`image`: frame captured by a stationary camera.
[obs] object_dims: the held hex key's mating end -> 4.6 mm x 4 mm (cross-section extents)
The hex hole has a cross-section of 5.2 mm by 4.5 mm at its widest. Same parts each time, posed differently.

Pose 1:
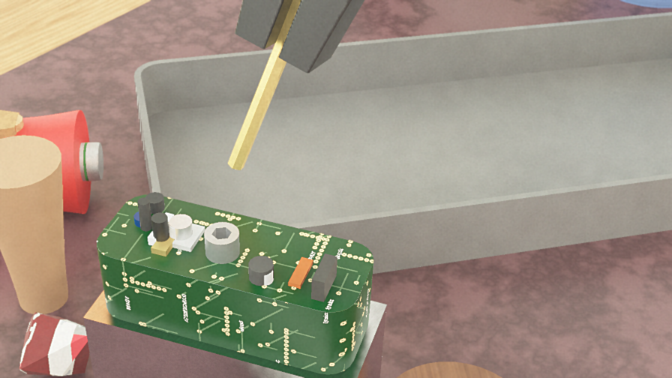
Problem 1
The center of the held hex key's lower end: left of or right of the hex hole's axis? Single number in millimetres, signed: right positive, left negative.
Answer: 4.4
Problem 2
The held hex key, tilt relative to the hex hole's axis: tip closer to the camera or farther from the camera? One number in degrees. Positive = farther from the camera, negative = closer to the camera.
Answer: -5
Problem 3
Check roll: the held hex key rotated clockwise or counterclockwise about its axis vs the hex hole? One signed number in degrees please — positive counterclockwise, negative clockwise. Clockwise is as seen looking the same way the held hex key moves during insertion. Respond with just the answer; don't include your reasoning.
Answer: -3
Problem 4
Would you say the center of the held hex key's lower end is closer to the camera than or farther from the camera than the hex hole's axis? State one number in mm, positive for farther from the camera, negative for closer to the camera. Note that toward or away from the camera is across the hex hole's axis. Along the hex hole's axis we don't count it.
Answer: 26.7

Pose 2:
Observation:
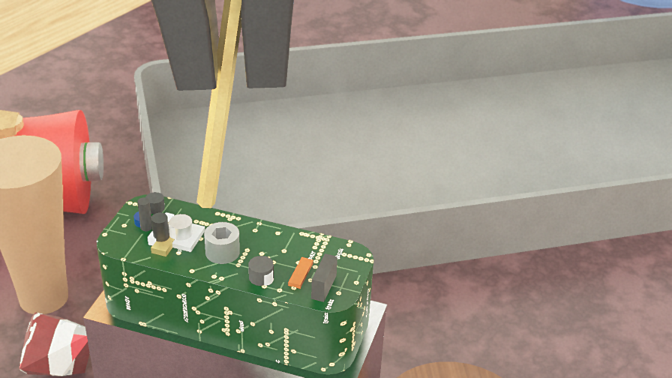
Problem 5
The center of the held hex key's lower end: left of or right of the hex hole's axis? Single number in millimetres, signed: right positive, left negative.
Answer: -3.5
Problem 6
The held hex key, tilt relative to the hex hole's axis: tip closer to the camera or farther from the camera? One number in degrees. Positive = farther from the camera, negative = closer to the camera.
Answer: -3
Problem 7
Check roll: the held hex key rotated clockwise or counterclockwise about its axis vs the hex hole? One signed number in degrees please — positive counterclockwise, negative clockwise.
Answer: -2
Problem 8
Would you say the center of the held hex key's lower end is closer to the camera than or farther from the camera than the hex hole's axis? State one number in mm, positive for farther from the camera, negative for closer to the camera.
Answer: 1.9

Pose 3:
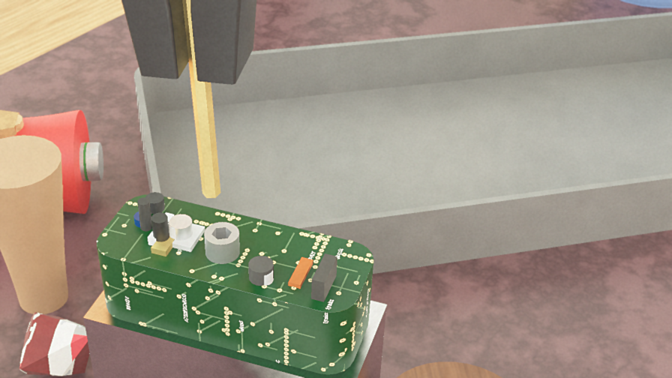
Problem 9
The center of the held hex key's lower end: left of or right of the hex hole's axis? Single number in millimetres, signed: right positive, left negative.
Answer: -2.0
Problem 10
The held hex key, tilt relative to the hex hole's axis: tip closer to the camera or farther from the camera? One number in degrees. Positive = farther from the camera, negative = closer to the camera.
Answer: -1
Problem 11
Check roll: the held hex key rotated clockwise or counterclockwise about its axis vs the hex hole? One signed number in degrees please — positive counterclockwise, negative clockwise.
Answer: -10
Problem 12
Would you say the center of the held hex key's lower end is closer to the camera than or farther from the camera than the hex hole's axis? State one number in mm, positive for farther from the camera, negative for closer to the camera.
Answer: 5.0

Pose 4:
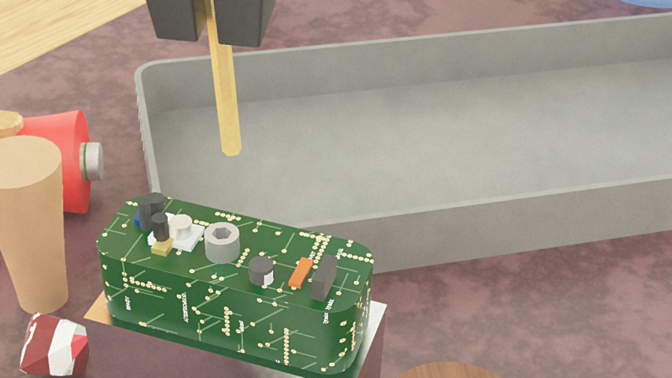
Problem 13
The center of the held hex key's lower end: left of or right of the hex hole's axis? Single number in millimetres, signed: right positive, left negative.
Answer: 3.4
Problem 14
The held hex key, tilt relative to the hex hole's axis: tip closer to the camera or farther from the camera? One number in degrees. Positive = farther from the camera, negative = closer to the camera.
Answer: 8
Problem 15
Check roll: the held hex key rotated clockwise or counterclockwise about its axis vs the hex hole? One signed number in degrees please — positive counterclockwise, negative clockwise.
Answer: 1
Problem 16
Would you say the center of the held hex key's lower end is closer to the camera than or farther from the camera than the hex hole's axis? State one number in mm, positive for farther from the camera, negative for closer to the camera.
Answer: -0.5

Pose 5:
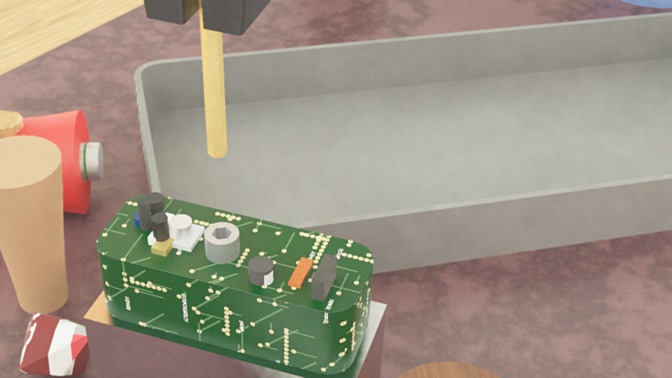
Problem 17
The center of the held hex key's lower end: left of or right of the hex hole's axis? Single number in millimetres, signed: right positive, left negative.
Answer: 0.0
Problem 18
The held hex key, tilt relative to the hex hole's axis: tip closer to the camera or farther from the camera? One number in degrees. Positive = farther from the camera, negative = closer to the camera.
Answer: 0
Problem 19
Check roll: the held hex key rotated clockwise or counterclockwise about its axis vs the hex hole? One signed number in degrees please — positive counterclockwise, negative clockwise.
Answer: 0
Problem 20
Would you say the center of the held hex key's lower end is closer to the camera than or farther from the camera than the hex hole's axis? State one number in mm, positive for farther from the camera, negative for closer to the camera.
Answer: 0.0

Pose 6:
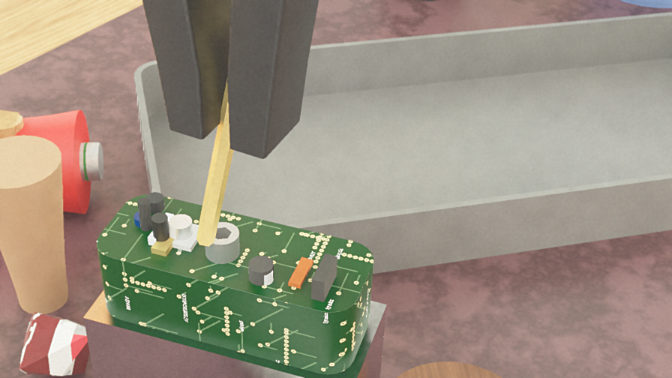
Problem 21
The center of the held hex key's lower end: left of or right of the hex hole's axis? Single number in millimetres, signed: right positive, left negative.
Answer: -4.3
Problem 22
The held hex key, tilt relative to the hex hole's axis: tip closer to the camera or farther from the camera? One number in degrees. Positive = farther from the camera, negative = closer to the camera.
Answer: 5
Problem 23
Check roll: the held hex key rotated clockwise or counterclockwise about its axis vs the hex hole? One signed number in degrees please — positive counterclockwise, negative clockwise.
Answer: -14
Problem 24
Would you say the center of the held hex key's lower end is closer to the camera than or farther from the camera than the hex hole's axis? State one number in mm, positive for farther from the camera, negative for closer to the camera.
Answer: -3.1

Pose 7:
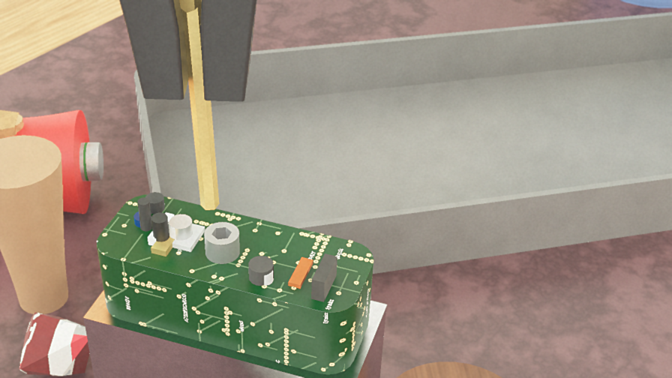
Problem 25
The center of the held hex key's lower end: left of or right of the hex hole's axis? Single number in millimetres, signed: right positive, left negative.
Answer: -2.5
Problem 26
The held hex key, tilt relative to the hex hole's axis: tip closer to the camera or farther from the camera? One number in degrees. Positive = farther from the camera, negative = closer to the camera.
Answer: 3
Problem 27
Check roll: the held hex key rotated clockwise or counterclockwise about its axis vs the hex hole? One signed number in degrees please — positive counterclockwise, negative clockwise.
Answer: -4
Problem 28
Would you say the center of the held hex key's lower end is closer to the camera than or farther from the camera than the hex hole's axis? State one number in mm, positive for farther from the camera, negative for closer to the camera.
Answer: 1.8
